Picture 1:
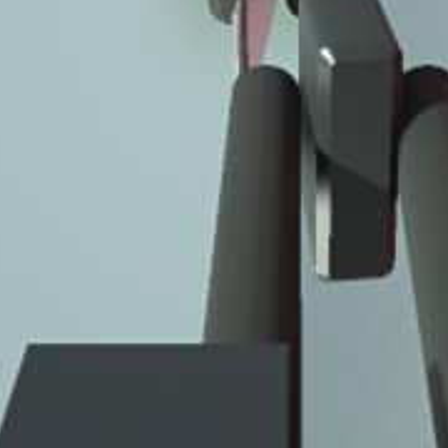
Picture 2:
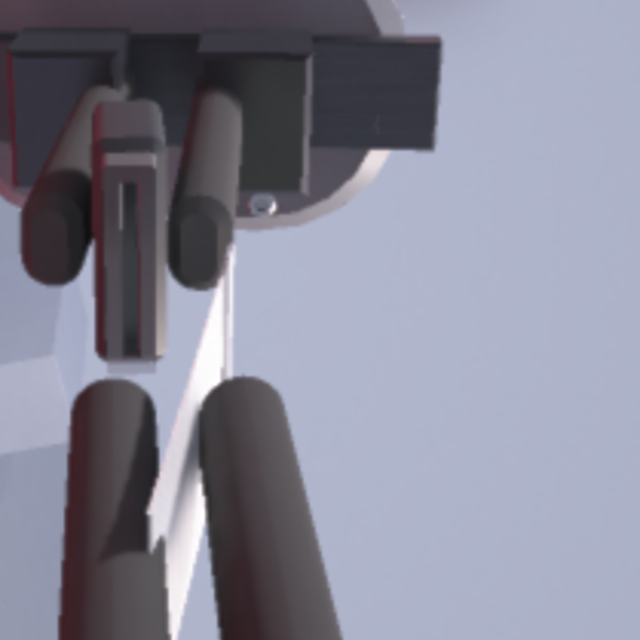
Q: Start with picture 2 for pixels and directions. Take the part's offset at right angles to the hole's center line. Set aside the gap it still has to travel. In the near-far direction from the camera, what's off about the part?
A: It's too far from the camera.

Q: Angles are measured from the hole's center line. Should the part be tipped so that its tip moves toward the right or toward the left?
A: Its tip should move toward the left.

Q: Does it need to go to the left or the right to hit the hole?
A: left
